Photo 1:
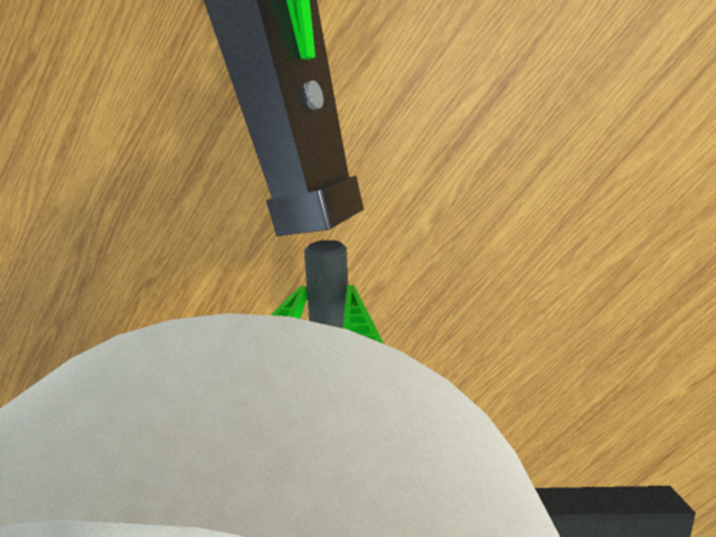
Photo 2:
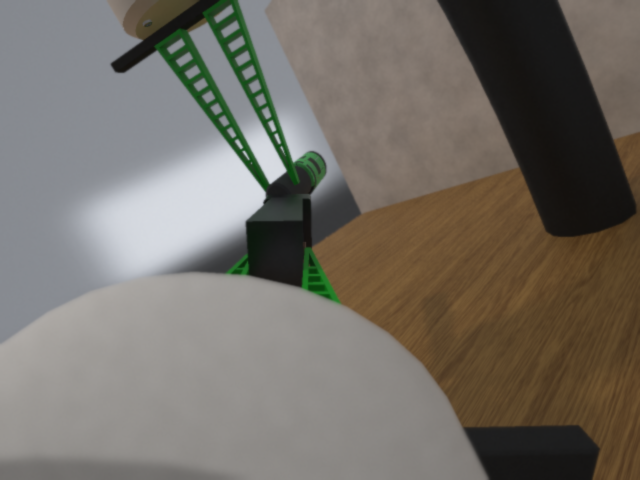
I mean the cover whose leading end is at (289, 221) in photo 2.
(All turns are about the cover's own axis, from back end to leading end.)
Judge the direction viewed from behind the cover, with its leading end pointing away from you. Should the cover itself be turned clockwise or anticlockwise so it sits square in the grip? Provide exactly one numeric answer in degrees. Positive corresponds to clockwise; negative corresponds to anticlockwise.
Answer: 0.0
